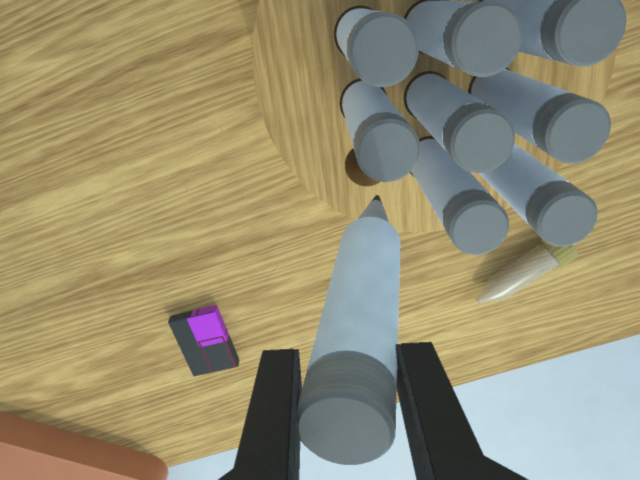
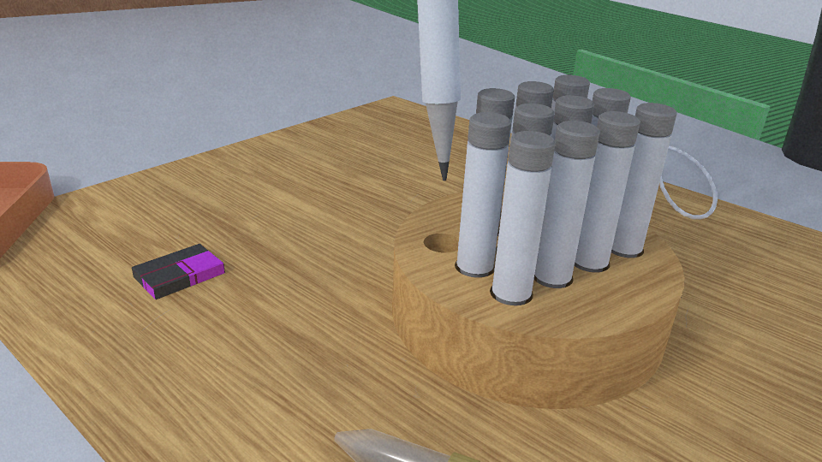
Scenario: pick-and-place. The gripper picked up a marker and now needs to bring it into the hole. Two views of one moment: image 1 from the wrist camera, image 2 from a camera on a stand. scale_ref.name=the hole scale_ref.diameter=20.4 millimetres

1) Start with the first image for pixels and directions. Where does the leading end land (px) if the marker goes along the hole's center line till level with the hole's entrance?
(367, 168)
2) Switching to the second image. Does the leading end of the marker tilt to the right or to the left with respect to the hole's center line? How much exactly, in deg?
6° right
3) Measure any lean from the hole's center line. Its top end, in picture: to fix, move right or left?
right
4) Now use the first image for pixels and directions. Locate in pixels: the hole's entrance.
(367, 164)
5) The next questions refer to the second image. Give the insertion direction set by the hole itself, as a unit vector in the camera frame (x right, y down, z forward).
[-0.04, 0.87, 0.49]
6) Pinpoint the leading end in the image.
(444, 180)
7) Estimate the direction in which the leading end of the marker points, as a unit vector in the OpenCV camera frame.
[0.06, 0.93, 0.37]
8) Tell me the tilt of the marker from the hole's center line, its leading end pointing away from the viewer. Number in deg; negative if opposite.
-7
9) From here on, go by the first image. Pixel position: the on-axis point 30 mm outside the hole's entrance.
(375, 186)
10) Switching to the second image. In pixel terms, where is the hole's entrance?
(442, 242)
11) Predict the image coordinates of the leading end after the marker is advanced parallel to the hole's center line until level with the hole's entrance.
(440, 243)
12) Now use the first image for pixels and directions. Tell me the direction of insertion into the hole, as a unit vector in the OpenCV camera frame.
[-0.03, -0.43, 0.90]
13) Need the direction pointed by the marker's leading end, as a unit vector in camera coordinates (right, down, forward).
[0.14, -0.45, 0.88]
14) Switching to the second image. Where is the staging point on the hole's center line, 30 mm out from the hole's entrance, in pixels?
(446, 192)
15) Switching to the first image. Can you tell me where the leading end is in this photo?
(377, 197)
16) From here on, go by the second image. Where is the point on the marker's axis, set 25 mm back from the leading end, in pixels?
(442, 131)
